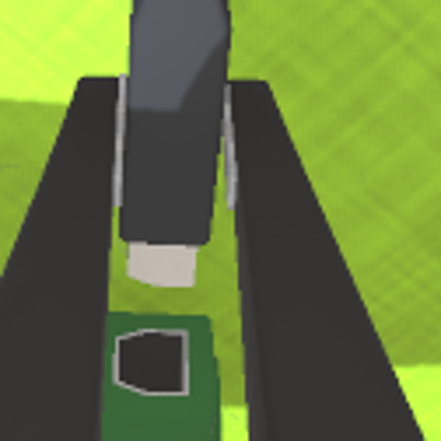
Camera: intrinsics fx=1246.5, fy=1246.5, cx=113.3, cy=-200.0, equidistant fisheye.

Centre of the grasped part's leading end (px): (160, 259)
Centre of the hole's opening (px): (151, 361)
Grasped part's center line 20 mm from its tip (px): (169, 150)
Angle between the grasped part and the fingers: 90°
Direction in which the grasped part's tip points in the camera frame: [-0.04, 0.95, 0.32]
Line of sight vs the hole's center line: 45°
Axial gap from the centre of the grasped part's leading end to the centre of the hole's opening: 19.1 mm
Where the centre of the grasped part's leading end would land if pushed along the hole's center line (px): (152, 350)
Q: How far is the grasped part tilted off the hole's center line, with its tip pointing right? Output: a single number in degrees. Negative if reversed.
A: 0
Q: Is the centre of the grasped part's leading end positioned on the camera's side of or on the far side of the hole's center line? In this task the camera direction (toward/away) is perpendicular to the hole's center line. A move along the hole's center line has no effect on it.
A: Far side
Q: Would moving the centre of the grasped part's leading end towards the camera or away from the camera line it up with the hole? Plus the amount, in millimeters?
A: 2.6 mm towards
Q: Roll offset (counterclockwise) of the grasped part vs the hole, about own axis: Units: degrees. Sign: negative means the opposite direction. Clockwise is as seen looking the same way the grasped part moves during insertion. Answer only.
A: 0
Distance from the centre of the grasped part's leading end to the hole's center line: 2.6 mm
